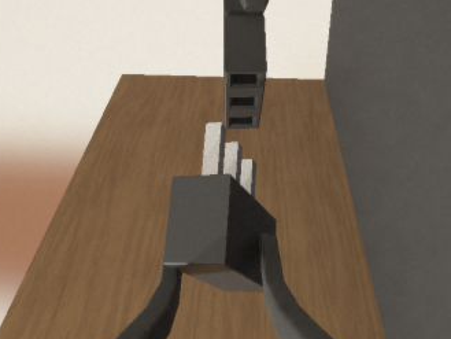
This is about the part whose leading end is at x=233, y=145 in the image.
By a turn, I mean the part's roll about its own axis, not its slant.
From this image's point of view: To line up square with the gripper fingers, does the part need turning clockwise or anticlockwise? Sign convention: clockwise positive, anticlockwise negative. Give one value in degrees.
19
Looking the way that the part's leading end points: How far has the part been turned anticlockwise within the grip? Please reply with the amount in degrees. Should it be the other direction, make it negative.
19
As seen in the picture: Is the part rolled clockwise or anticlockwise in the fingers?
Anticlockwise
